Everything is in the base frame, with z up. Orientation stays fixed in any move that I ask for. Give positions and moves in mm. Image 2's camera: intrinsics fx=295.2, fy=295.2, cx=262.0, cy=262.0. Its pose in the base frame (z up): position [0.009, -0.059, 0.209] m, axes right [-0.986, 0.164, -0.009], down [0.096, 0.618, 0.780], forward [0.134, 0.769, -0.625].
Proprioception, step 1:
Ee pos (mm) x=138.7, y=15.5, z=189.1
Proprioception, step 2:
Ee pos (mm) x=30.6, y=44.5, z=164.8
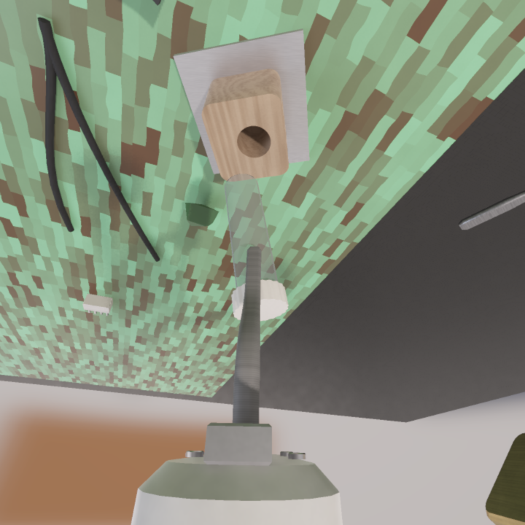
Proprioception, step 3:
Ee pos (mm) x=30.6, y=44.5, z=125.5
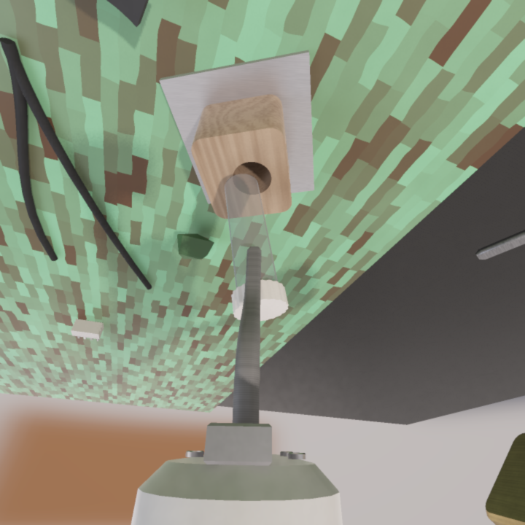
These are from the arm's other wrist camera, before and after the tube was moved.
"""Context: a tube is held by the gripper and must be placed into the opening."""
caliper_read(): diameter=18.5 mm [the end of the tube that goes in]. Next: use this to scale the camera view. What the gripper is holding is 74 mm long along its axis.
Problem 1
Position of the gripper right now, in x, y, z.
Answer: x=30.6, y=44.5, z=125.5
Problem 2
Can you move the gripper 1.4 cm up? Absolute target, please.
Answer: x=30.6, y=44.5, z=139.5
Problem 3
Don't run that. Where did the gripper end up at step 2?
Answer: x=30.6, y=44.5, z=164.8
